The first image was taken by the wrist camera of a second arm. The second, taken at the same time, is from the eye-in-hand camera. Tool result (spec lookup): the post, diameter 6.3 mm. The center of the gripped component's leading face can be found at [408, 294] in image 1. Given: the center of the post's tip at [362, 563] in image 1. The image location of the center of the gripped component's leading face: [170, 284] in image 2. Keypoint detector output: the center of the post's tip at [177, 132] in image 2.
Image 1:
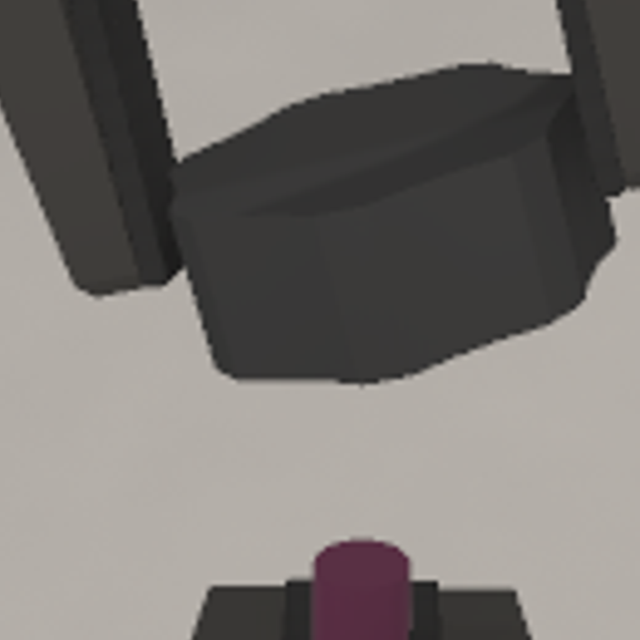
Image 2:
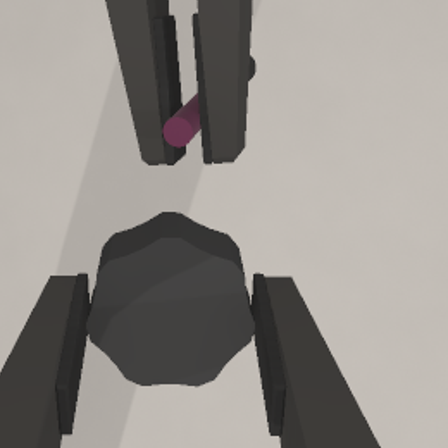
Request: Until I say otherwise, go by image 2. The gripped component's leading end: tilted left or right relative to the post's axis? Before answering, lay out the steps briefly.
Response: Leading end at [170, 284]
10 mm back along its center line: [170, 308]
If it were straight, that would be at [157, 307]
The difference has a component of 12.4 px right
At about 4.89 px/mm, that's 12.4 / 4.89 = 2.5 mm
Its back end leans asin(2.5 / 10) = 14° that way, so its leading end points left
Final answer: left
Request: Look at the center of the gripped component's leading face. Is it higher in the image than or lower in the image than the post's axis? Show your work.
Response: Leading end at [170, 284], post at [177, 132]
Gap along the axis ≈ 5.8 mm
Pushed straight on, it lands at [177, 273]
Its miss has a component of 140.7 px down in the image
Scale that way ≈ 4.4 px/mm
Offset = 140.7 / 4.4 = 32.0 mm
Final answer: lower
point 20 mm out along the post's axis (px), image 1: [363, 278]
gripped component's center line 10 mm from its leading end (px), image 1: [377, 176]
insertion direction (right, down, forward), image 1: [0.00, 0.93, 0.36]
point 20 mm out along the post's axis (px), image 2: [150, 160]
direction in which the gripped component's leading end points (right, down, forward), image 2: [0.01, -0.30, 0.95]
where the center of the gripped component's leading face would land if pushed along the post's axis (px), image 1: [407, 362]
